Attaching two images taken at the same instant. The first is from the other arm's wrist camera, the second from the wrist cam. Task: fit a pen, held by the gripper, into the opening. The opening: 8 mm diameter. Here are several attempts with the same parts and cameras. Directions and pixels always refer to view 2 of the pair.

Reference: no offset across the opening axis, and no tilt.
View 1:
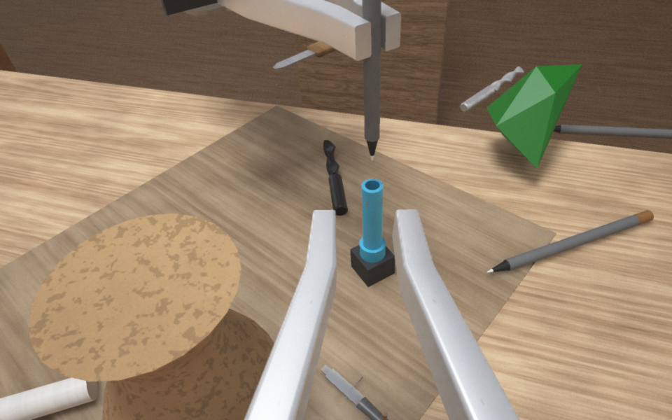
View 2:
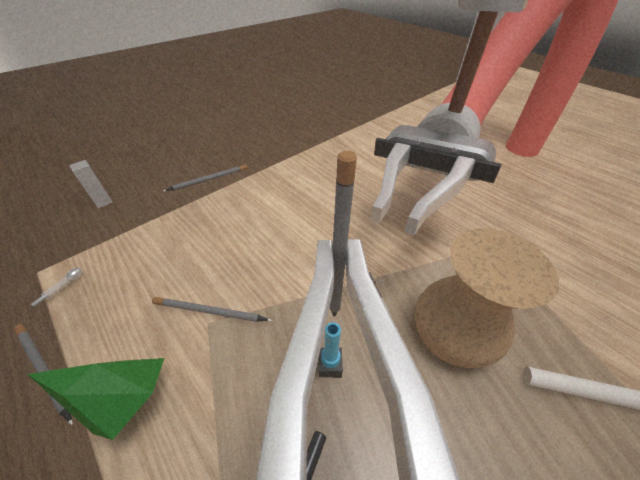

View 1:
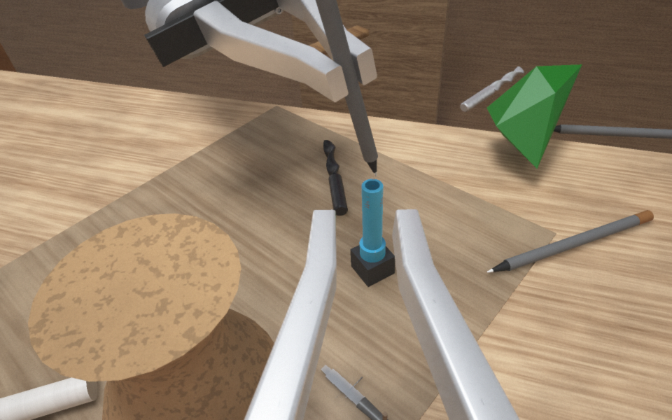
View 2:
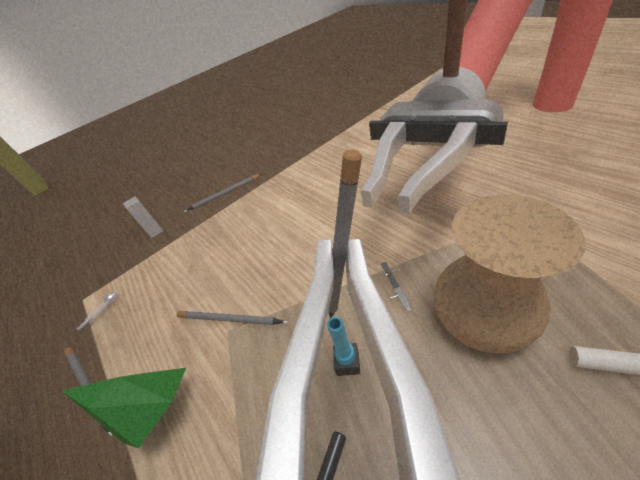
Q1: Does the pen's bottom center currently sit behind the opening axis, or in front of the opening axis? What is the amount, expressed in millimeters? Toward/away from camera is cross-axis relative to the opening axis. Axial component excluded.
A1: 1.2 mm behind

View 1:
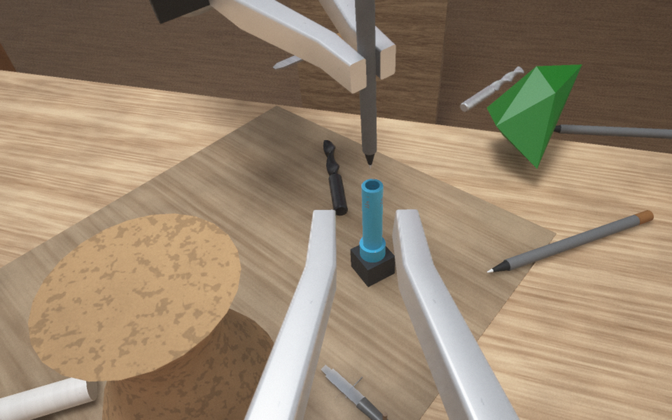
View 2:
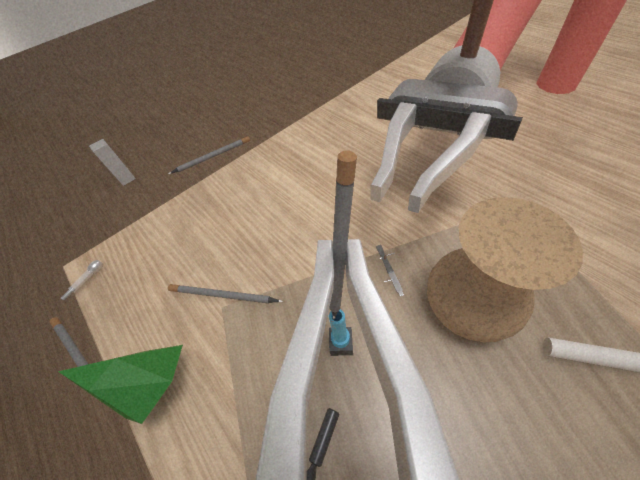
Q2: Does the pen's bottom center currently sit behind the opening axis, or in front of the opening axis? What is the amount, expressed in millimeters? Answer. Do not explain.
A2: 4.1 mm in front
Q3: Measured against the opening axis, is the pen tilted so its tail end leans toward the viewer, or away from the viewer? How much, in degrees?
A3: 7.3° away

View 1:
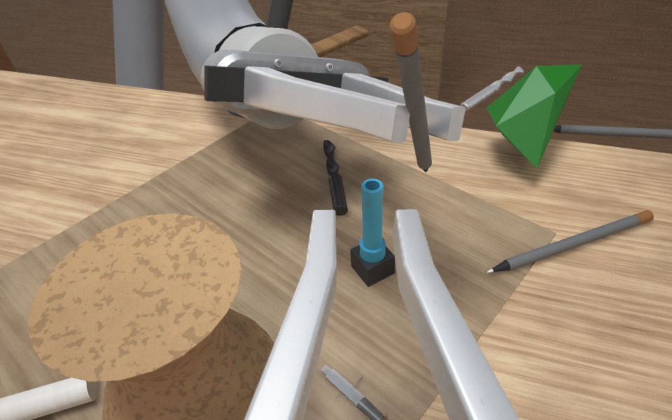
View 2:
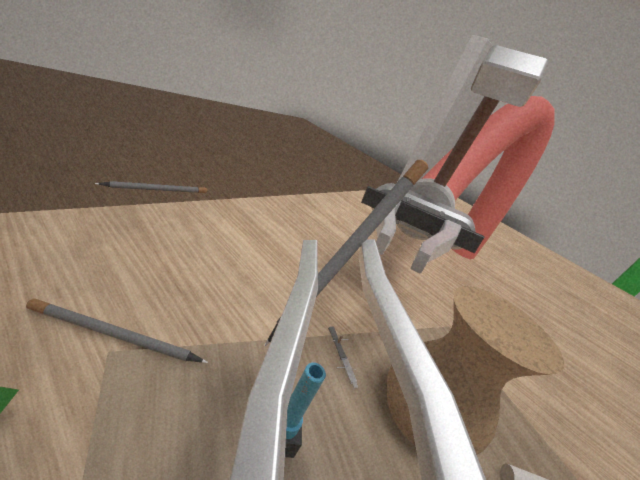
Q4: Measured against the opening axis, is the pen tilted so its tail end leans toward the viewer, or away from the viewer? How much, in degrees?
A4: 27.6° away
